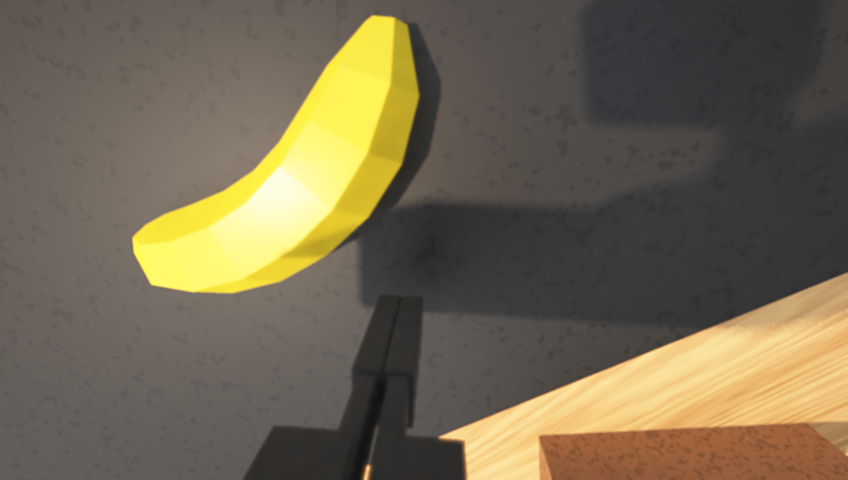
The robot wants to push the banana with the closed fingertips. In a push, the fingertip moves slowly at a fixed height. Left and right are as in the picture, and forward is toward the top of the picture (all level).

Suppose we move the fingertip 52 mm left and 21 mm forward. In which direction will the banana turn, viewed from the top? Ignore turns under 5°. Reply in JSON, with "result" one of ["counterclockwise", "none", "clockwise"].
{"result": "clockwise"}
